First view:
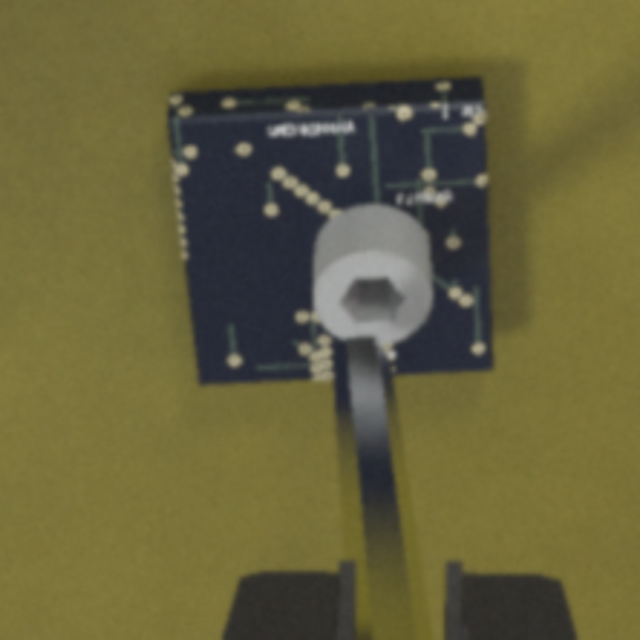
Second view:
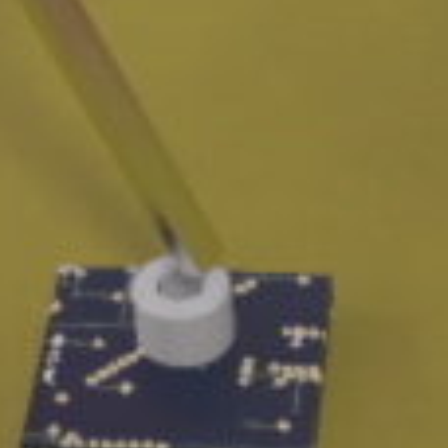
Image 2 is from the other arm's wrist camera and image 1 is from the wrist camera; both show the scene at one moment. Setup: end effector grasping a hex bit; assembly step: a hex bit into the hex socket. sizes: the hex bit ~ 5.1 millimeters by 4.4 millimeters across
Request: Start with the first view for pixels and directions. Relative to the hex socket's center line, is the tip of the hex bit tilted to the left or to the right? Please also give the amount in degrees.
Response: Left, 2.0 deg
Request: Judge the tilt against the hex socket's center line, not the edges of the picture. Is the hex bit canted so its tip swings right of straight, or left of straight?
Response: Left
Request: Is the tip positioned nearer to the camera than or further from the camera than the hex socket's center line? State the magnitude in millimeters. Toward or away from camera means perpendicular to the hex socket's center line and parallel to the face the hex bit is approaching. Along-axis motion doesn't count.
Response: Further, 3.2 mm
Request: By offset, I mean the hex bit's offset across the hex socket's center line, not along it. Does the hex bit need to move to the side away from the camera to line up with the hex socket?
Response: No
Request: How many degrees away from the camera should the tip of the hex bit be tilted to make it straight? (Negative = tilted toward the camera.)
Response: -23.0°
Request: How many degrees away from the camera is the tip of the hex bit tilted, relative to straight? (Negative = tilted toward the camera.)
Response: 23.0°
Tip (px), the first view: (361, 360)
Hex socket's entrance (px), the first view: (372, 301)
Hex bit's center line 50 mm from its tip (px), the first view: (388, 610)
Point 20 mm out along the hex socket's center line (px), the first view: (374, 464)
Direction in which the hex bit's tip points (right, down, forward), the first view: [-0.05, -0.06, 1.00]
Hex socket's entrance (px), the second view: (180, 283)
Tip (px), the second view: (205, 263)
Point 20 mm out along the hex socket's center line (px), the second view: (164, 130)
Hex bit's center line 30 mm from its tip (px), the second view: (64, 26)
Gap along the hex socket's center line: 4.0 mm
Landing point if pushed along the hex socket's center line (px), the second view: (208, 292)
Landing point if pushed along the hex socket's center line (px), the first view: (361, 330)
